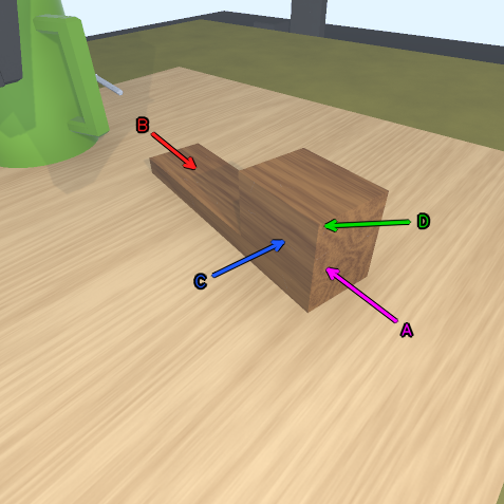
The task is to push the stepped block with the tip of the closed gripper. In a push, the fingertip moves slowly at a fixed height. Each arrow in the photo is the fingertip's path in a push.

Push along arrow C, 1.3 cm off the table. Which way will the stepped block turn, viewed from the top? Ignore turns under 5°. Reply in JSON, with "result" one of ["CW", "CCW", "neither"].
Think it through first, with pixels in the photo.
The push goes from (213, 275) to (282, 242).
In the photo, it goes mostly right.
The center of mass is at (268, 210). Projected to the push's height, it's at (268, 218).
The push's line passes below the center of mass.
Pushing right, below the center of mass, turns it counterclockwise.
Answer: {"result": "CCW"}
